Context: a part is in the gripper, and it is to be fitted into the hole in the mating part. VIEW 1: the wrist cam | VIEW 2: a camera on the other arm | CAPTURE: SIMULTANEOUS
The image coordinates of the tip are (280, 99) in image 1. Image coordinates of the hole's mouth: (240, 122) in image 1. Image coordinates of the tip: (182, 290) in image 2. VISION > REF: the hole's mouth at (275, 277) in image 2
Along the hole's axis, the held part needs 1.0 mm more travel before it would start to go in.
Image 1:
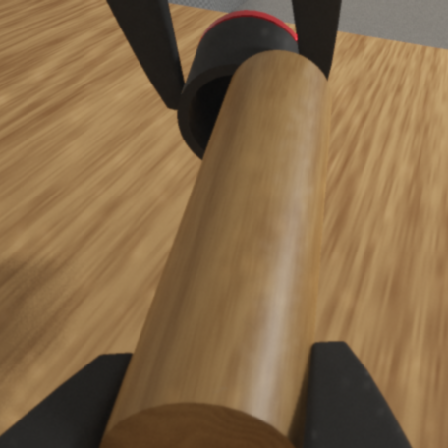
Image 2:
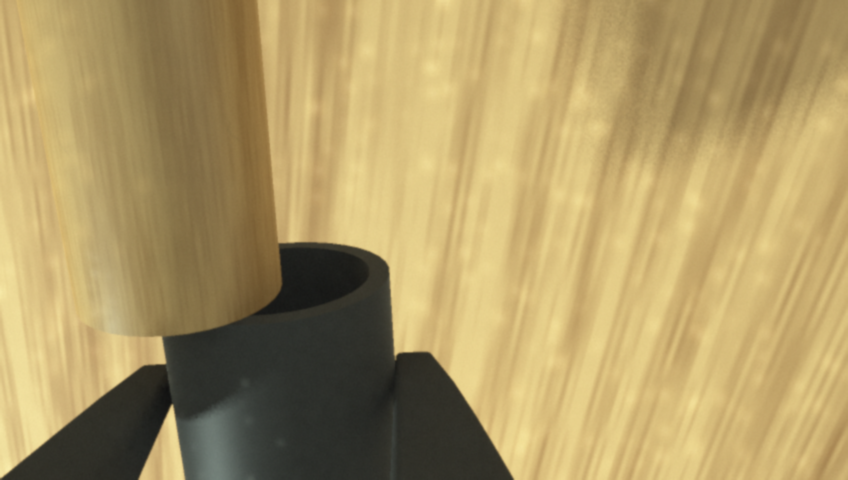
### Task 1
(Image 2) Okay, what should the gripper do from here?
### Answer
Swing the part's back end 3° to the far side, pivoting on its tip. Shift the part 14.4 mm right and 3.0 mm to the far side. Then push it straight in.
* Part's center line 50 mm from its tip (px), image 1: (262, 187)
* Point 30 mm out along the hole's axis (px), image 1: (229, 176)
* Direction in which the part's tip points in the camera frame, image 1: [-0.02, -0.57, 0.82]
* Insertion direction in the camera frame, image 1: [-0.05, -0.60, 0.80]
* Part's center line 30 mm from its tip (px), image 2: (155, 94)
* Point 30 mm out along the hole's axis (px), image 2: (254, 90)
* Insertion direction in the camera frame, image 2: [0.04, 0.95, 0.31]
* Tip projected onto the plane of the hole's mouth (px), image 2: (183, 296)
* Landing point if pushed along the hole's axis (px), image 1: (280, 98)

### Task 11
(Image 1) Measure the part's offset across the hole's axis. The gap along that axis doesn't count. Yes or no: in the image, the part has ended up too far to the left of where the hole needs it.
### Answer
No

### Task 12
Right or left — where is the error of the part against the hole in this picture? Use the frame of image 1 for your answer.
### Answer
Right
